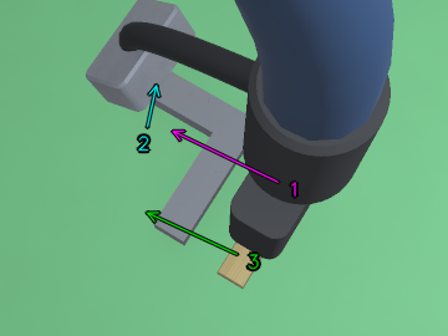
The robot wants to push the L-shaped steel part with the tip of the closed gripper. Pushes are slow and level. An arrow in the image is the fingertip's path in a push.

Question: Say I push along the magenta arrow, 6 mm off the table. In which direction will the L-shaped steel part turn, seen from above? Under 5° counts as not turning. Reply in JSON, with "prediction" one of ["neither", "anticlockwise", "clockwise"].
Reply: {"prediction": "neither"}

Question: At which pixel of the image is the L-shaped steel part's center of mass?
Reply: (195, 142)

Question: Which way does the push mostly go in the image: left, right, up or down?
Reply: left

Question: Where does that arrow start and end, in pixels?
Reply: From (278, 182) to (173, 131)
